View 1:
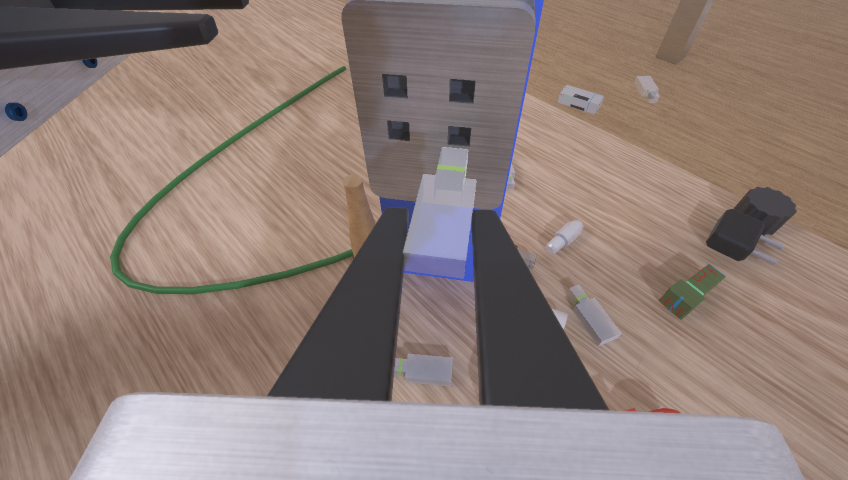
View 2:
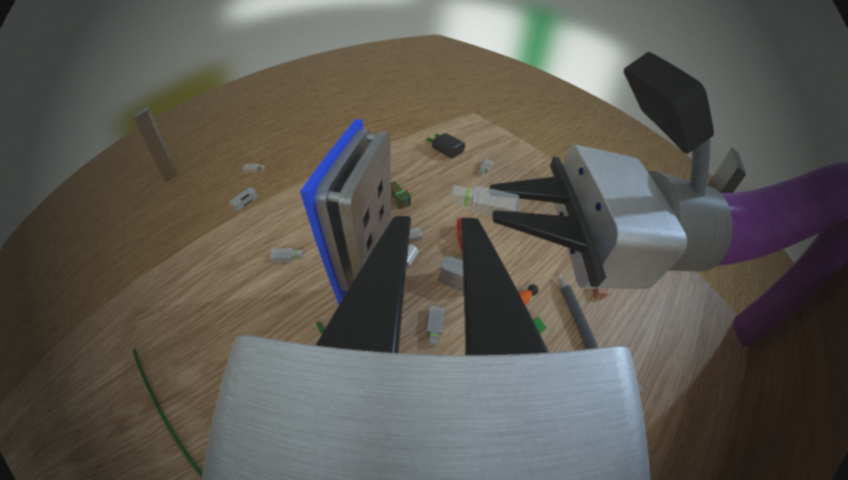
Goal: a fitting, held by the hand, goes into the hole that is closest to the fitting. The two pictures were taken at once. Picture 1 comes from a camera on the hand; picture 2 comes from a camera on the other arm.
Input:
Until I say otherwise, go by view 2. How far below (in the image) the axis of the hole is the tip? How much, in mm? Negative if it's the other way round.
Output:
-4.7
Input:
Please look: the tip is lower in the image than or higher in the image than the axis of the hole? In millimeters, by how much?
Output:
4.7 mm higher
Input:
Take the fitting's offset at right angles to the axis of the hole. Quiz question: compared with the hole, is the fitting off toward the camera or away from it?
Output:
Toward it
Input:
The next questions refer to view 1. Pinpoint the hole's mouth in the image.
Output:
x=461, y=91
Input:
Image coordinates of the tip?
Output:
x=454, y=157
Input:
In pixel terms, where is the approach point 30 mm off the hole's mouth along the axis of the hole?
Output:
x=452, y=137
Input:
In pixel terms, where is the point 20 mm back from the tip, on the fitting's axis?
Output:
x=446, y=202
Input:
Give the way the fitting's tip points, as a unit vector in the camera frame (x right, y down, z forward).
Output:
[0.17, -0.77, 0.61]
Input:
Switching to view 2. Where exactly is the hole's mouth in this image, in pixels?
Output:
x=380, y=189
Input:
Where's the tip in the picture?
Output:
x=451, y=194
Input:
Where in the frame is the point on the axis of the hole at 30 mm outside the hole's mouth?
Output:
x=426, y=197
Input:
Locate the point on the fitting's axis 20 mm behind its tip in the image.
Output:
x=483, y=200
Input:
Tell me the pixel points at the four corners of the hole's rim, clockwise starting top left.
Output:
x=382, y=178, x=382, y=189, x=378, y=199, x=377, y=188
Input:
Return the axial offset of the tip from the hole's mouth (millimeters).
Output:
45.4
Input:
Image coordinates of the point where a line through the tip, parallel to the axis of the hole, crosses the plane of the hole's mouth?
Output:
x=381, y=181
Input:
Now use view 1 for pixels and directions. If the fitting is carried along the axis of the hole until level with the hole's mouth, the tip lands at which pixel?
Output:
x=468, y=82
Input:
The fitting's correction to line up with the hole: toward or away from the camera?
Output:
Away
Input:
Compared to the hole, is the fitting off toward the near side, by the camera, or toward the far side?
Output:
Toward the near side, 4.3 mm.
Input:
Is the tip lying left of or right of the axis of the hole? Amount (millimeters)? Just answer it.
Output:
2.0 mm right
